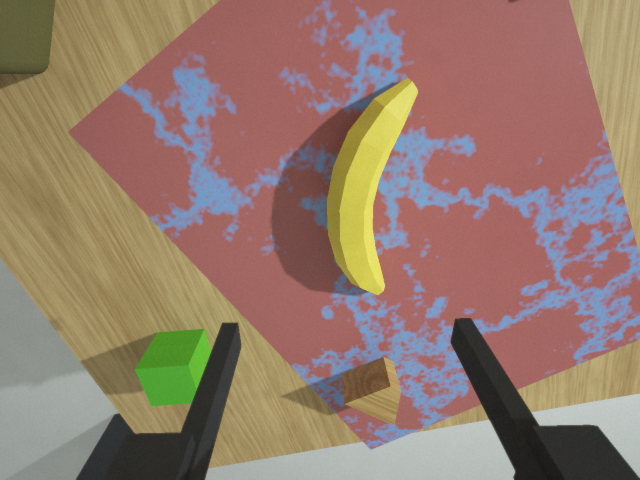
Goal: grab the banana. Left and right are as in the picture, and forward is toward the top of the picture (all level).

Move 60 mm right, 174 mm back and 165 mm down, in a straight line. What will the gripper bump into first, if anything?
The table
